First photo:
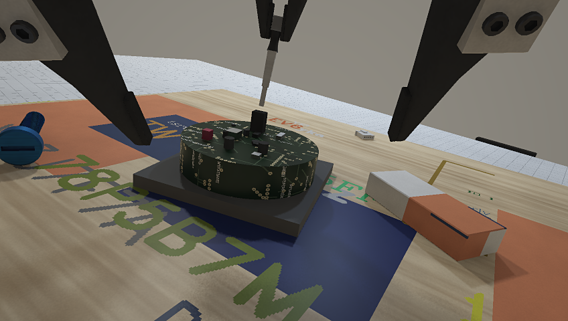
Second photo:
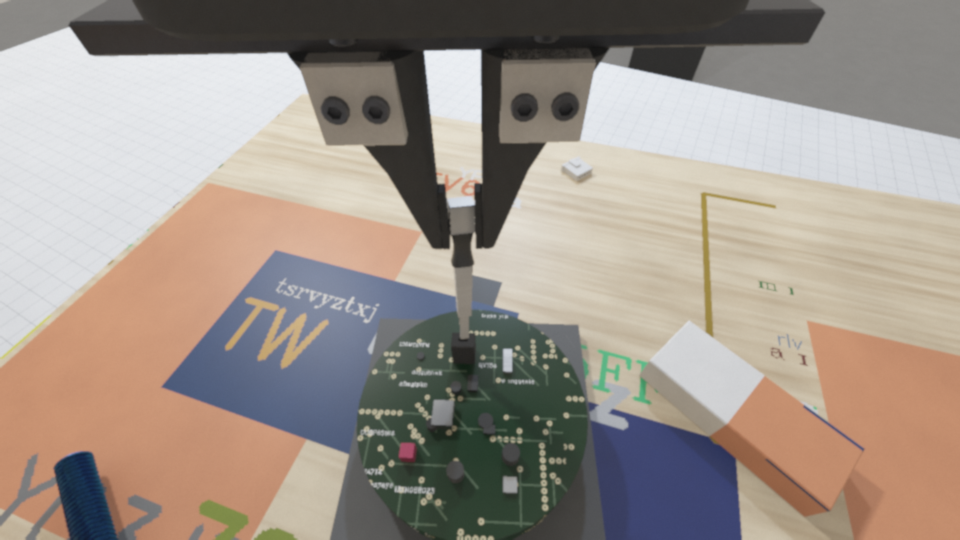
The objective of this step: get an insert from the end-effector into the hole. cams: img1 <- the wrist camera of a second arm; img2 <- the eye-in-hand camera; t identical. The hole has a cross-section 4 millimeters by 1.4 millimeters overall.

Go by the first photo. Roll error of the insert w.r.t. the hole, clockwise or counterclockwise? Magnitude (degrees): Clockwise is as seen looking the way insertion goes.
Unclear from this view: somewhere between 4 deg clockwise and 26 deg counterclockwise. I'd look again from closer, or from another side.
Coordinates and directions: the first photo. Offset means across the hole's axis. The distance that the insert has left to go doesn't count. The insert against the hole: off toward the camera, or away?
toward the camera
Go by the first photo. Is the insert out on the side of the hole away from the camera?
No
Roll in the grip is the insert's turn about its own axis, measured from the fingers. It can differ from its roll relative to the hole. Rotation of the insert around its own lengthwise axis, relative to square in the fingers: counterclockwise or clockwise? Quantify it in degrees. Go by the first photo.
Hard to tell from this view: probably between 6 deg counterclockwise and 36 deg counterclockwise. I'd look again from closer, or from another side.
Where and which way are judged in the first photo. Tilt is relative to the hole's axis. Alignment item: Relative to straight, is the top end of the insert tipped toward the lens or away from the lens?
The top end is tipped 11° away from the lens.
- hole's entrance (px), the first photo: (260, 111)
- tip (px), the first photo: (261, 106)
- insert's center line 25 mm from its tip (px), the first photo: (268, 70)
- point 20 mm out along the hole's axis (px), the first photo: (263, 83)
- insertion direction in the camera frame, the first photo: [-0.15, 0.92, 0.35]
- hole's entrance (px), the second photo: (463, 339)
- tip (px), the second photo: (464, 337)
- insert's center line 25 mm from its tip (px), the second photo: (463, 290)
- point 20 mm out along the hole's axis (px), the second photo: (461, 312)
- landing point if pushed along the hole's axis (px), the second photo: (465, 342)
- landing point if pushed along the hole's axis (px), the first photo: (260, 112)
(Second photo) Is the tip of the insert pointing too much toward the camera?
Yes
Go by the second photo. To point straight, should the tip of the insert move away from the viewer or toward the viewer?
away
